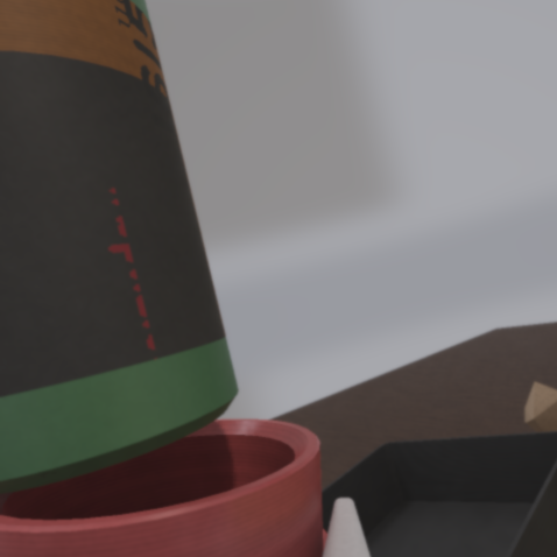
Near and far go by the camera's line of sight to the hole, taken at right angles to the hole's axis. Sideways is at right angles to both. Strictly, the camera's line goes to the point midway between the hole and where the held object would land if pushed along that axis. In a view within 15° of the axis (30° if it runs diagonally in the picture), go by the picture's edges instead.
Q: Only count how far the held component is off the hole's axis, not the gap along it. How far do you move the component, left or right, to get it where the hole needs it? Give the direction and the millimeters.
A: 6 mm right
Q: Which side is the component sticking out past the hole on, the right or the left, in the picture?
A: left
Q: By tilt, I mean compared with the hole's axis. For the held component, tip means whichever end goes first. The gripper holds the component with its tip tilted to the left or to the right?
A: The tip is tilted to the right.
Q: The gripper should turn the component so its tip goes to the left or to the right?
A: So the tip goes to the left.
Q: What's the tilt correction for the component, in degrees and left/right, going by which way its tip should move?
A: 11° left
